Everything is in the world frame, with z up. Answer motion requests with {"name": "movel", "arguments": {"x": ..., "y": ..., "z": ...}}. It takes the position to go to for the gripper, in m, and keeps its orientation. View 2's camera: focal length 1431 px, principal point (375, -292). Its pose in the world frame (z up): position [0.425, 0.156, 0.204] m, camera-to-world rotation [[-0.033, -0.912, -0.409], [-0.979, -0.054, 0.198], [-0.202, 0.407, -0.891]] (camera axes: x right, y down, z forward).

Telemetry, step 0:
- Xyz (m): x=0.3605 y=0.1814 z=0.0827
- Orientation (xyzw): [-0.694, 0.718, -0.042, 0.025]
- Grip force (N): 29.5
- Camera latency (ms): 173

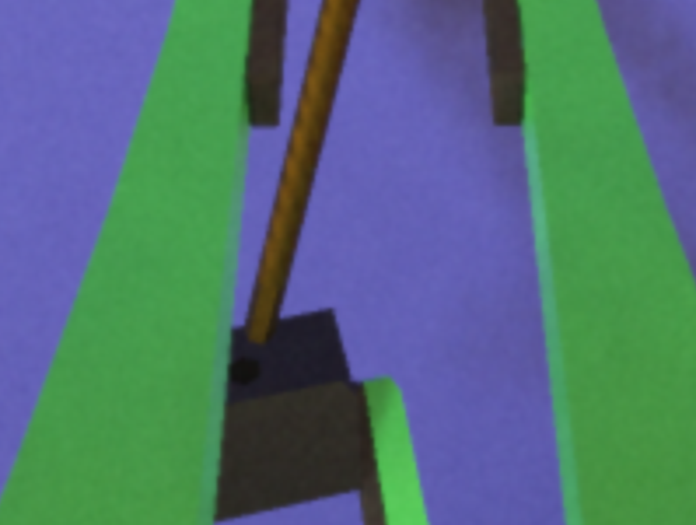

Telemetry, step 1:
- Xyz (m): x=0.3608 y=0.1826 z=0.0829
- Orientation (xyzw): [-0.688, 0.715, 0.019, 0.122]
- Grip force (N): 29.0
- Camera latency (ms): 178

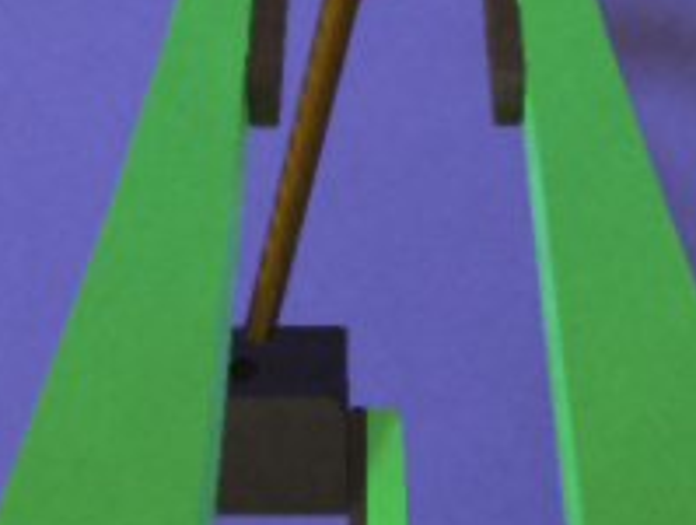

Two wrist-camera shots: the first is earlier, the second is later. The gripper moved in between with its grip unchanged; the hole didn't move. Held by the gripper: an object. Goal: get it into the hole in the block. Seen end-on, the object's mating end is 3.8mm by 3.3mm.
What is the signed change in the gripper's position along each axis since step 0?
x=0.0003 y=0.0012 z=0.0002
